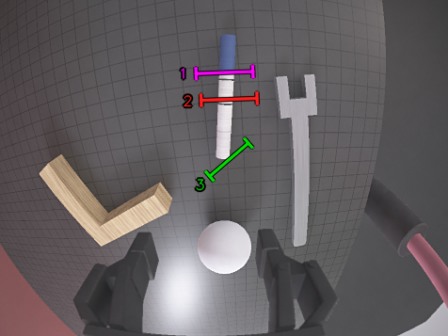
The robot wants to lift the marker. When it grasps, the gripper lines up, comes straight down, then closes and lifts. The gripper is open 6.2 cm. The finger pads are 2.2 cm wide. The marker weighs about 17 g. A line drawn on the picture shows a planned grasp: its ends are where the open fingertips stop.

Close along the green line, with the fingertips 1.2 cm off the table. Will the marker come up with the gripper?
No.
